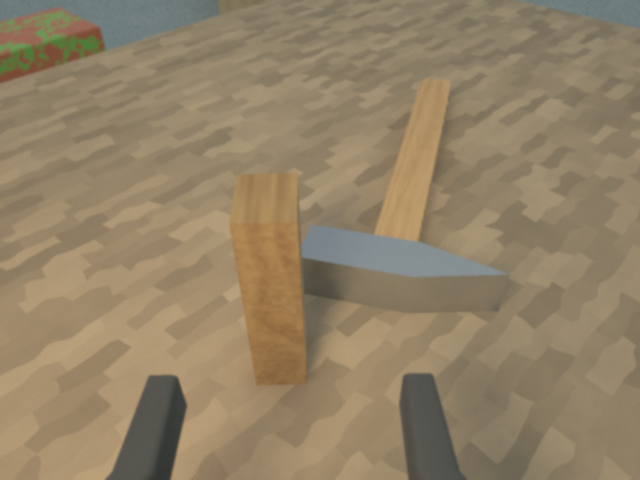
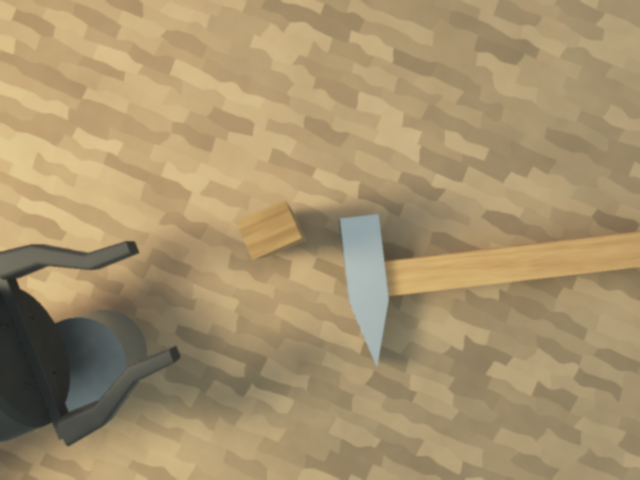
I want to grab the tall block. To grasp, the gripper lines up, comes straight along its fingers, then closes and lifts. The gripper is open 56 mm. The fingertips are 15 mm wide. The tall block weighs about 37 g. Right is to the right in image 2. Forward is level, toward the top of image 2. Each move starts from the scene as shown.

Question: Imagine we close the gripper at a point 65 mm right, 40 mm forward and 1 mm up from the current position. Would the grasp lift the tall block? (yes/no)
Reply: yes

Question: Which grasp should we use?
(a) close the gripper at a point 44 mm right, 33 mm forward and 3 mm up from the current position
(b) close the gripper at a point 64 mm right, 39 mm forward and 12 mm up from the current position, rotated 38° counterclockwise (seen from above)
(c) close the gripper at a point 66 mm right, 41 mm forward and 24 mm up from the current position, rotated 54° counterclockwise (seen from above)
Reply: (b)
